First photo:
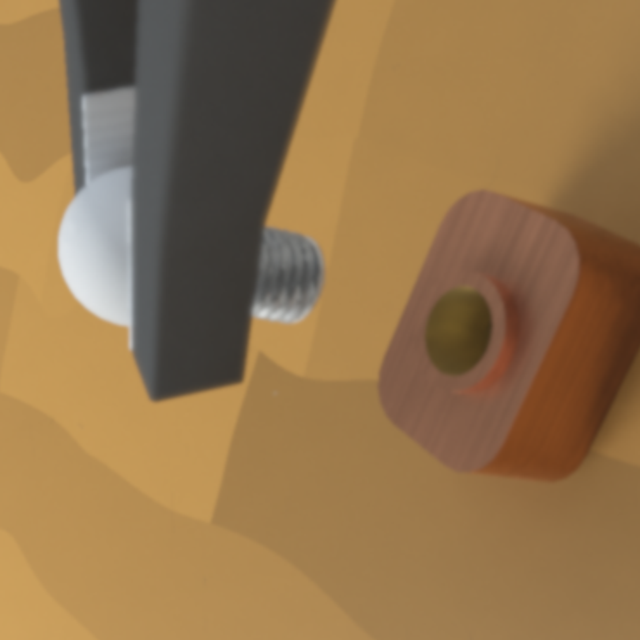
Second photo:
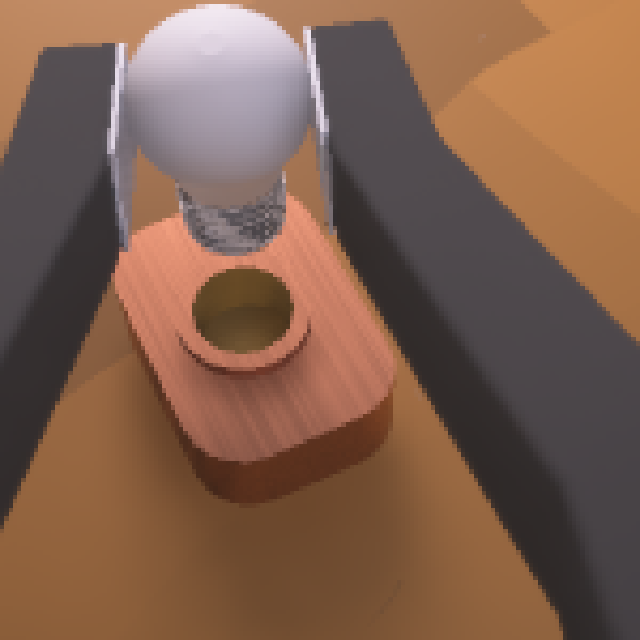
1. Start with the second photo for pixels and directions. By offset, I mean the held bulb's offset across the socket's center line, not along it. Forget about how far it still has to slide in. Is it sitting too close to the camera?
Yes

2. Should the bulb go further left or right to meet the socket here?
left

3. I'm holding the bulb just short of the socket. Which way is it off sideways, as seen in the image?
Right.
